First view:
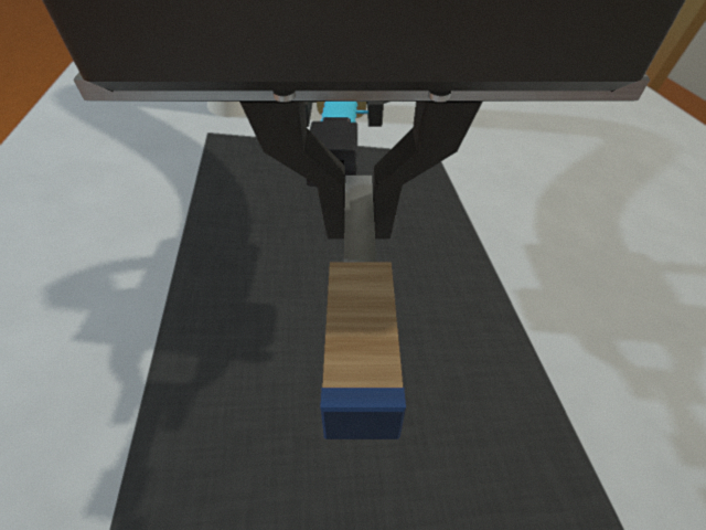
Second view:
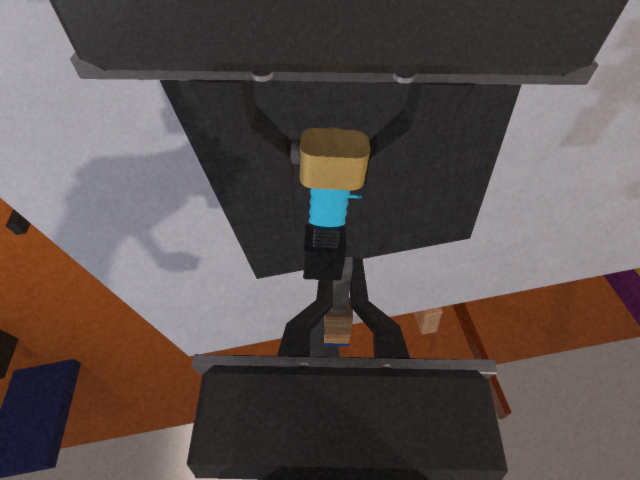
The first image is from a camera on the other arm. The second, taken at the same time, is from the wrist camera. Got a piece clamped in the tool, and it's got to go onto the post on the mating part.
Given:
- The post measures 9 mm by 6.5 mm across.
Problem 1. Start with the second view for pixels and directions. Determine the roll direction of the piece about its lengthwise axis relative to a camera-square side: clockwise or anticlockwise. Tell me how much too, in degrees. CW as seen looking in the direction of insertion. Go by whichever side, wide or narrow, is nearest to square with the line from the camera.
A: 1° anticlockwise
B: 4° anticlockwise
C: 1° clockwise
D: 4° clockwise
B
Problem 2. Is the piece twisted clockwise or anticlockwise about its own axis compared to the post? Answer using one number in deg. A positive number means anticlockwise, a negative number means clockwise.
0
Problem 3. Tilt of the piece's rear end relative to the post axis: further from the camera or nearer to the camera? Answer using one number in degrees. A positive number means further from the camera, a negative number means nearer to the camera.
1
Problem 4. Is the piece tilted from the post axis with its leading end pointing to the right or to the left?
Left
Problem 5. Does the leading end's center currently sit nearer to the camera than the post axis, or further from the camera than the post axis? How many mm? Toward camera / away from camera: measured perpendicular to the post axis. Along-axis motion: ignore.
4.7 mm nearer
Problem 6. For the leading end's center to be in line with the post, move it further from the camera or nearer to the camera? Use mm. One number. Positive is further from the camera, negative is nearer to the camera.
4.7
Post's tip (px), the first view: [358, 183]
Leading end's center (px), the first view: [330, 169]
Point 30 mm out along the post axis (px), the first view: [357, 141]
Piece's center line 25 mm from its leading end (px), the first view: [335, 135]
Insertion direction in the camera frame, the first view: [0.00, 0.71, -0.71]
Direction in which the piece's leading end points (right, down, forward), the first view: [-0.05, 0.69, -0.72]
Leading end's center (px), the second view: [322, 266]
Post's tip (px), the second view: [343, 262]
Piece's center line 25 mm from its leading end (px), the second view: [325, 232]
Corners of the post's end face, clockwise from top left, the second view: [333, 256], [352, 257], [352, 268], [333, 267]
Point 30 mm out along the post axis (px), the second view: [346, 221]
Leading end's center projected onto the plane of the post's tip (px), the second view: [322, 269]
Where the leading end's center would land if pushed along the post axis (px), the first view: [329, 173]
